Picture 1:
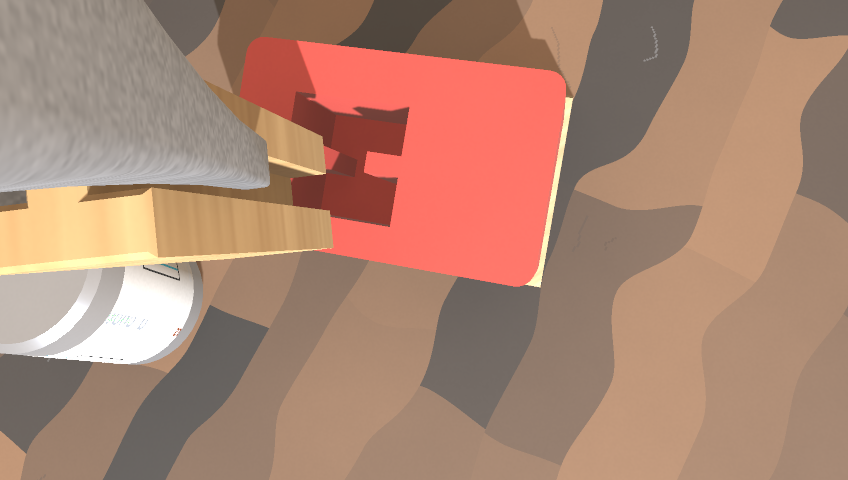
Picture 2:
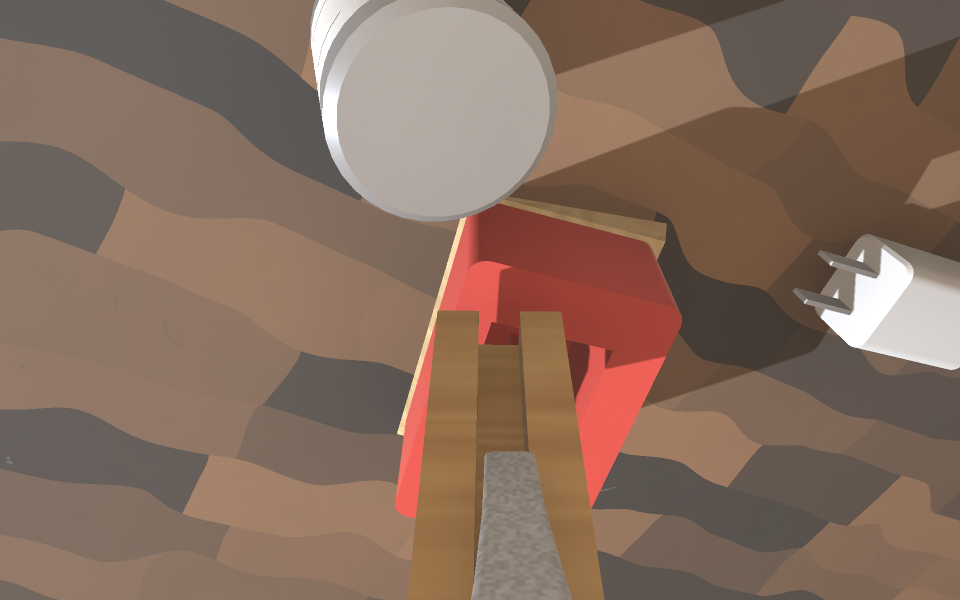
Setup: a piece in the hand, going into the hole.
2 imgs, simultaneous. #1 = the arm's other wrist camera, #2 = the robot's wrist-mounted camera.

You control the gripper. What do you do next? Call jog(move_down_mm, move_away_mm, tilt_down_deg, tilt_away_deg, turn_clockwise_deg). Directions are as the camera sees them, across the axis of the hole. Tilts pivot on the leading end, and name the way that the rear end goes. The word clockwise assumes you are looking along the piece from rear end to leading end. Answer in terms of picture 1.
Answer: jog(-13.0, -9.8, 0, 2, 15)
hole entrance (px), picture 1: (342, 158)
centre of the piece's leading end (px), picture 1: (276, 198)
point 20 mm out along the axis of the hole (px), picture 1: (312, 146)
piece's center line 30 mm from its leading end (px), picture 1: (215, 189)
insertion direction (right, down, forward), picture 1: [0.19, 0.00, 0.98]
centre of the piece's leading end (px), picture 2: (498, 358)
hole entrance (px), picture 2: (533, 385)
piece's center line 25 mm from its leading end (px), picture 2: (499, 439)
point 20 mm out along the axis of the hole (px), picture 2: (539, 443)
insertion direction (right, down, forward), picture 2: [0.00, -0.50, 0.86]
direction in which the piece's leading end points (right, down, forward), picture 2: [0.01, -0.53, 0.85]
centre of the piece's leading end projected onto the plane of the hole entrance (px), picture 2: (497, 335)
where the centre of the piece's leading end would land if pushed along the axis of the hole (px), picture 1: (291, 201)
